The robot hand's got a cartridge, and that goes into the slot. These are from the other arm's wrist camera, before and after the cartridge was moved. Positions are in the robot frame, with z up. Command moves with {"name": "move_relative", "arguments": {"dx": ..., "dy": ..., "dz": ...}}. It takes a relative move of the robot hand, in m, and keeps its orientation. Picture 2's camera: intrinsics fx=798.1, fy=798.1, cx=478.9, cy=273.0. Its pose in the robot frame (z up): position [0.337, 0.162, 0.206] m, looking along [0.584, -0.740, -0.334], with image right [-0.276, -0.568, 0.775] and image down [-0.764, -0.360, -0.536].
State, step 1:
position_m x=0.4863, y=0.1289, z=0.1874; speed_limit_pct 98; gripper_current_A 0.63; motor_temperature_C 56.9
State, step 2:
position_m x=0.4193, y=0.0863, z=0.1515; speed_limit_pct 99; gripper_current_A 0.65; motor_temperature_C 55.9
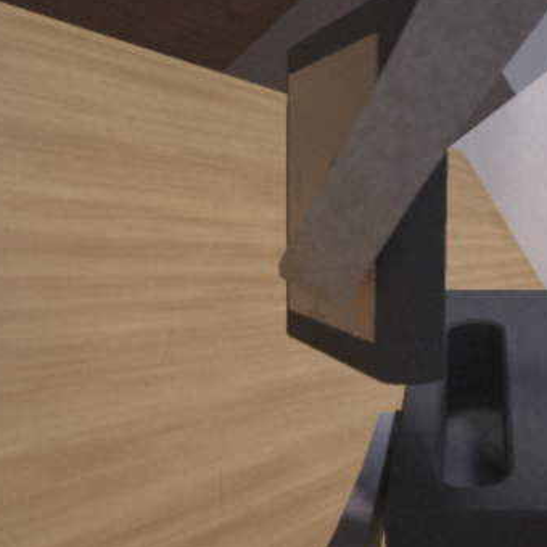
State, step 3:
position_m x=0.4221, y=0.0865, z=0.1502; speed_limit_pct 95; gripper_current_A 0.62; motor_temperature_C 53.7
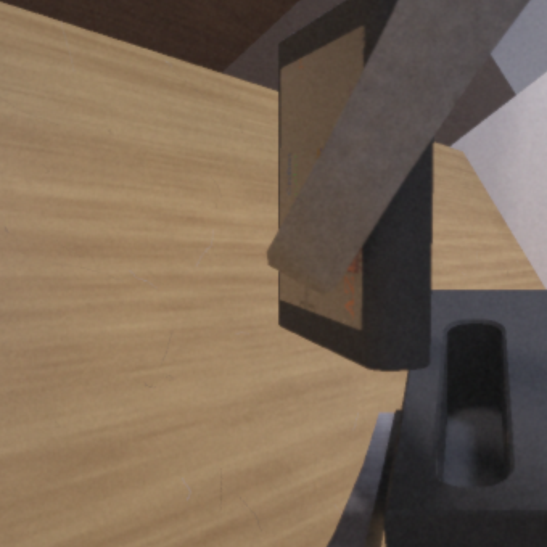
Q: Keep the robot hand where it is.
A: {"name": "move_relative", "arguments": {"dx": 0.0000, "dy": 0.0000, "dz": 0.0000}}
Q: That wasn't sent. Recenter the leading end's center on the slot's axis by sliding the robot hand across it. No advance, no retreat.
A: {"name": "move_relative", "arguments": {"dx": -0.0061, "dy": -0.0113, "dz": 0.0159}}
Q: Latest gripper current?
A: 0.62 A
